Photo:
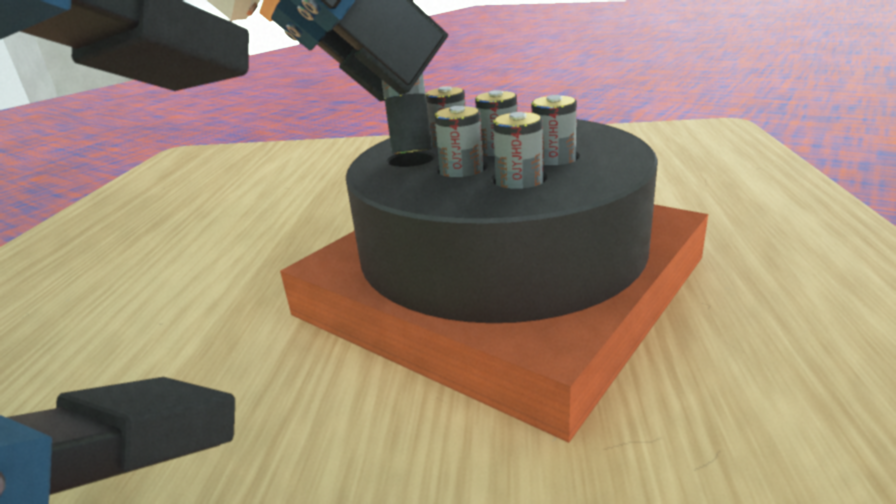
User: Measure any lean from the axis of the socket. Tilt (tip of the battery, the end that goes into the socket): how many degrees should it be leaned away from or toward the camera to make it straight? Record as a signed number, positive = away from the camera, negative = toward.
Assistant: 18.4°
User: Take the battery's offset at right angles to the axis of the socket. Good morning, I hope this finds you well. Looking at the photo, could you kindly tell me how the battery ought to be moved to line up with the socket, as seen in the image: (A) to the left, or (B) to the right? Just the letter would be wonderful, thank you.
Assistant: A
